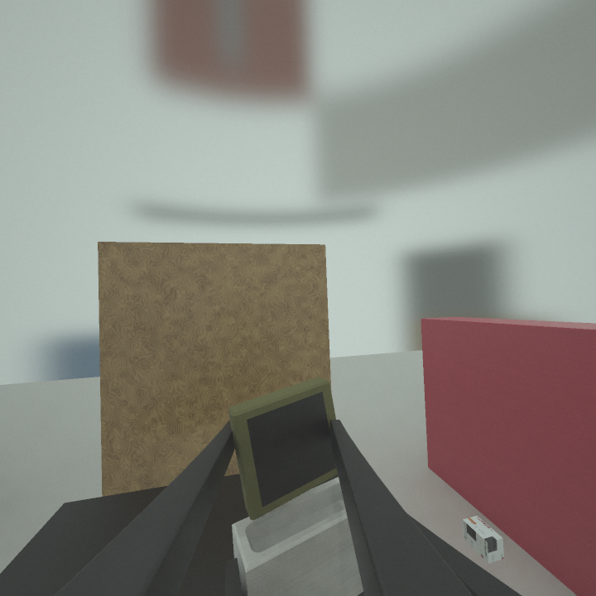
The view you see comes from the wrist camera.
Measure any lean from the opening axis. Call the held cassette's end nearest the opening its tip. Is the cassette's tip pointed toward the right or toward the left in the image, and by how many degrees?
Toward the right, 6°

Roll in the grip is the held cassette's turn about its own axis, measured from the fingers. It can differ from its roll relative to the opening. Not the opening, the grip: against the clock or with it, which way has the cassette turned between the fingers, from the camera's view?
against

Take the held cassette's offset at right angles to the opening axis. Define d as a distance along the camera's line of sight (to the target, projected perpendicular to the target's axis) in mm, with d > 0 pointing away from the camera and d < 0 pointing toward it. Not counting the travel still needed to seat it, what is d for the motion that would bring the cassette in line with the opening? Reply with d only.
-7.3

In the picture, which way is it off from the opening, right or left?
left

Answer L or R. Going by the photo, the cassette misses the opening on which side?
L
